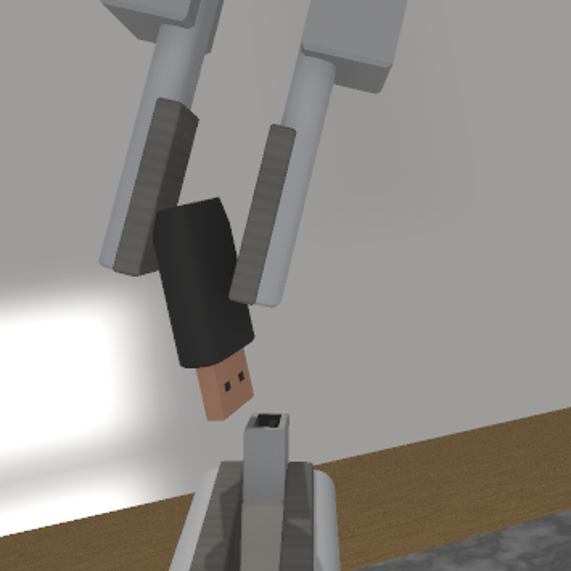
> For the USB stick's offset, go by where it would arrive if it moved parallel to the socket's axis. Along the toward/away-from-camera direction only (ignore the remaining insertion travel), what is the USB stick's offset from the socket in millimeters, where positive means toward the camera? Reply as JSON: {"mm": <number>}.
{"mm": -3}
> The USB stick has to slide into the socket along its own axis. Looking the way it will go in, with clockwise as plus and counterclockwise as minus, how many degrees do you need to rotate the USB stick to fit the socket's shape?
-27°
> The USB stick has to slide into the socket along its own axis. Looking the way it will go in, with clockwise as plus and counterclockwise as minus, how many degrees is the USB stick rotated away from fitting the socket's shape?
+27°
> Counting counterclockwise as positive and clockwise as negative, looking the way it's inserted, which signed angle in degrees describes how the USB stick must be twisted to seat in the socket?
27°
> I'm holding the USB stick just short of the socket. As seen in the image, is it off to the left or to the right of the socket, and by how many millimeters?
To the left, 8 mm
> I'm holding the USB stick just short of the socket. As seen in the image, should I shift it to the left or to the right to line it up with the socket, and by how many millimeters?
To the right, 8 mm
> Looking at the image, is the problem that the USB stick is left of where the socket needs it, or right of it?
It's left of it.
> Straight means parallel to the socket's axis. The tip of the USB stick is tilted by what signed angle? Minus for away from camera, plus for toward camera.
-8°
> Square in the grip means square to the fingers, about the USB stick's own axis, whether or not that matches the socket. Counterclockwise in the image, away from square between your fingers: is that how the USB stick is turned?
No
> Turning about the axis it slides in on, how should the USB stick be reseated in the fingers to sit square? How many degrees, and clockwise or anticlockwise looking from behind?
24 degrees anticlockwise
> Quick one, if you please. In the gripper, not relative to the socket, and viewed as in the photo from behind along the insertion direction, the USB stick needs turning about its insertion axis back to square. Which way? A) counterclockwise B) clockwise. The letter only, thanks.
A
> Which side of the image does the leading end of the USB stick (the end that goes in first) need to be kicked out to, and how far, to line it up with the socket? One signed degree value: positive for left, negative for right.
14°
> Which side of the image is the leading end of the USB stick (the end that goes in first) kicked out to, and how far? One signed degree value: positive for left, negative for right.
-14°
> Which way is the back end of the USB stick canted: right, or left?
It's canted left.
